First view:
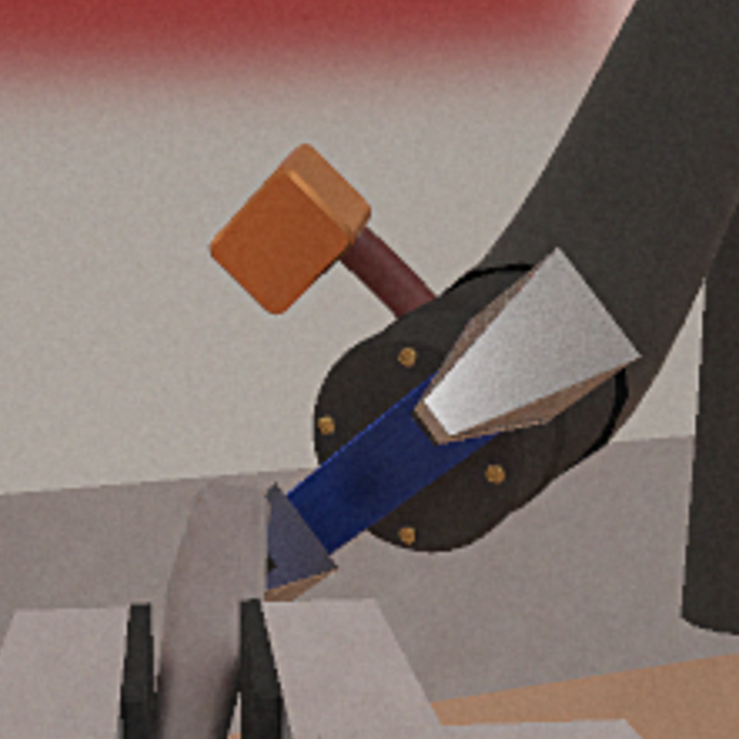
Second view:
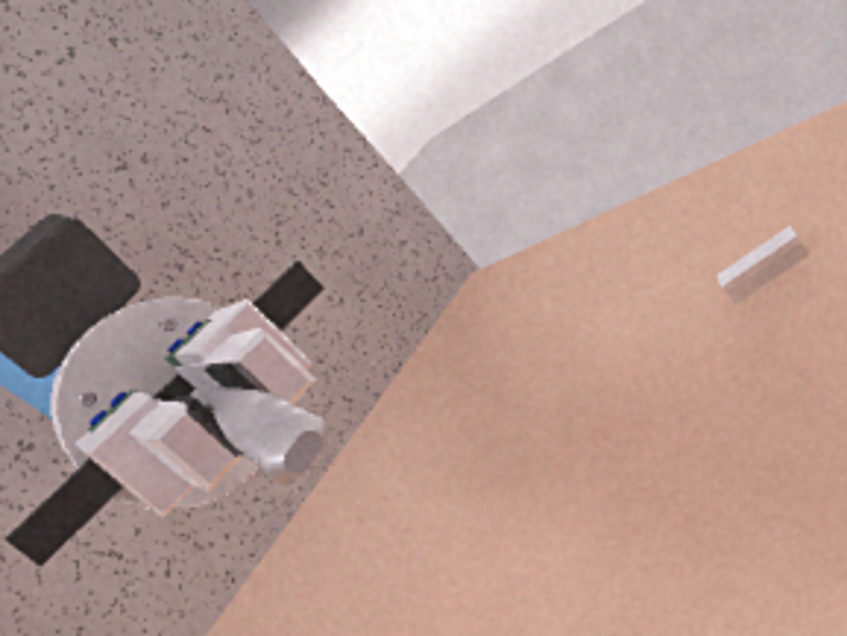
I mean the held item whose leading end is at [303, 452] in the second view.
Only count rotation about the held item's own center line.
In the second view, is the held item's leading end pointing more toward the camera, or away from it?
toward
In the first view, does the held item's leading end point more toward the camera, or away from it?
away
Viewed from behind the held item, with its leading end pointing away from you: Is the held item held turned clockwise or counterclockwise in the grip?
clockwise
